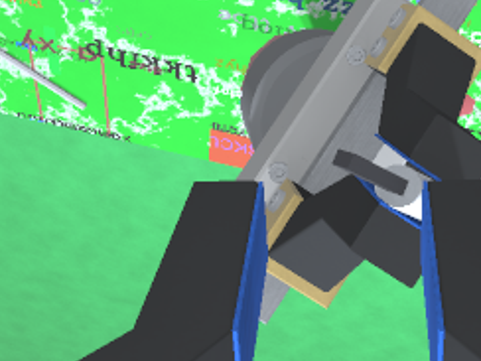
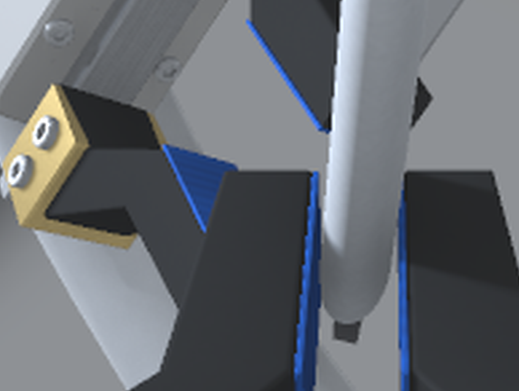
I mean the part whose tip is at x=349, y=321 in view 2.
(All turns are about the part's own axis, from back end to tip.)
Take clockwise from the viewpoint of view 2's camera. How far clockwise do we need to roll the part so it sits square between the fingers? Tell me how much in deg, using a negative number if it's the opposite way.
-12
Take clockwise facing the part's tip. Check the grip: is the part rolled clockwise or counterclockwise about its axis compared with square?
Counterclockwise
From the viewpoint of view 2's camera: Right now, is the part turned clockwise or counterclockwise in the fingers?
Clockwise
